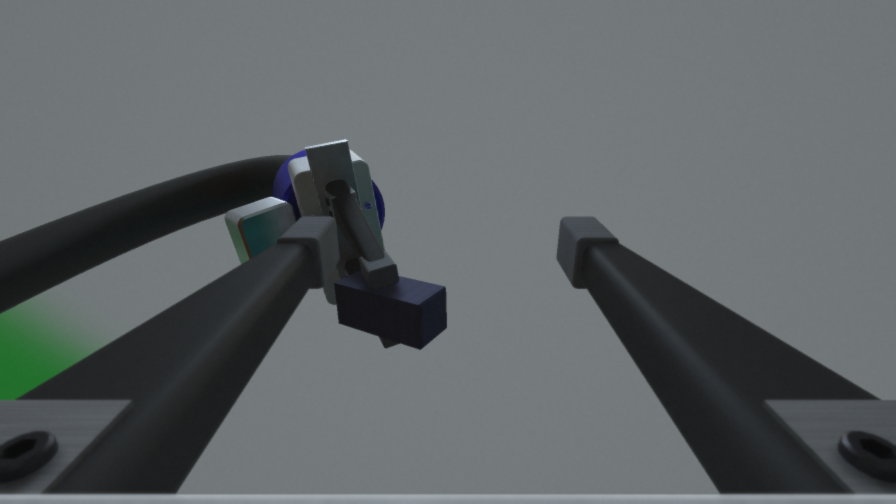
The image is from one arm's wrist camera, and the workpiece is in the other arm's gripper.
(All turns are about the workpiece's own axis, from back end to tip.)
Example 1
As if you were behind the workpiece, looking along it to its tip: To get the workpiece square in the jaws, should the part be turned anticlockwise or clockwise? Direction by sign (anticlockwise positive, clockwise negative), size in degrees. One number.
-9
